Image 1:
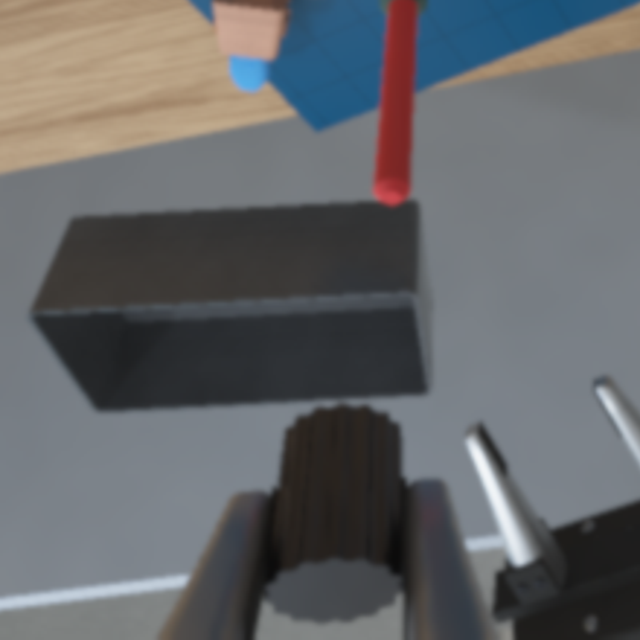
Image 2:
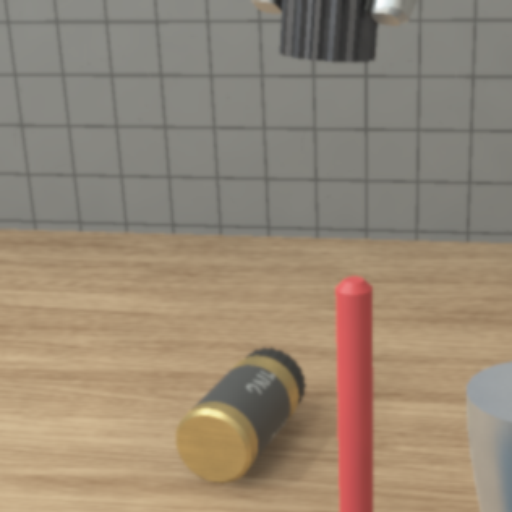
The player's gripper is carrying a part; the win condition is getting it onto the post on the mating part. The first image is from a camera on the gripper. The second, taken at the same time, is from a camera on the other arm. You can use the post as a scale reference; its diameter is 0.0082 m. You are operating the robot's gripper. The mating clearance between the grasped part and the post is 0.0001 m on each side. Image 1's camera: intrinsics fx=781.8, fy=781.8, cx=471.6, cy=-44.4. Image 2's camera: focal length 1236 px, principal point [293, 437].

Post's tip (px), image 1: [391, 198]
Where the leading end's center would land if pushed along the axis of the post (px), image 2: [331, 276]
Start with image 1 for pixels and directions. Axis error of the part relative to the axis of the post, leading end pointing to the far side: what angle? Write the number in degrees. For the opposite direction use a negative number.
7
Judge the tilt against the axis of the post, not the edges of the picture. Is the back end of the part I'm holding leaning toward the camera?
Yes.
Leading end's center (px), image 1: [342, 437]
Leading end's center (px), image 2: [327, 56]
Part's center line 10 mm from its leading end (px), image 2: [330, 4]
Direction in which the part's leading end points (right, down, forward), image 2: [-0.06, 0.92, 0.38]
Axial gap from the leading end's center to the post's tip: 47.1 mm
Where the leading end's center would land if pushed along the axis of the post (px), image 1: [365, 197]
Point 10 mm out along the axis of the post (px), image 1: [389, 239]
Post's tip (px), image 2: [354, 279]
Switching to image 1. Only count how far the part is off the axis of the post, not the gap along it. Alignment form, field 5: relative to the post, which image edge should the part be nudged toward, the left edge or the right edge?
Right edge
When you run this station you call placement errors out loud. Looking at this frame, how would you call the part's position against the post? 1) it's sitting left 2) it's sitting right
1
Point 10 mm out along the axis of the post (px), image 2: [353, 235]
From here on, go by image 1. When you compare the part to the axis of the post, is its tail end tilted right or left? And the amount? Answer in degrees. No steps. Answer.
Right, 2°
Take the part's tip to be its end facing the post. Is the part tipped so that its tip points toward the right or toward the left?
Its tip points toward the left.
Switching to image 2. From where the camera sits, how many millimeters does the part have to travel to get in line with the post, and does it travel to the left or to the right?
5.0 mm, to the right
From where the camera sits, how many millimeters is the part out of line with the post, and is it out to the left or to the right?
5.0 mm, to the left
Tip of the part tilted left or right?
Left
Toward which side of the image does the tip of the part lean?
Left
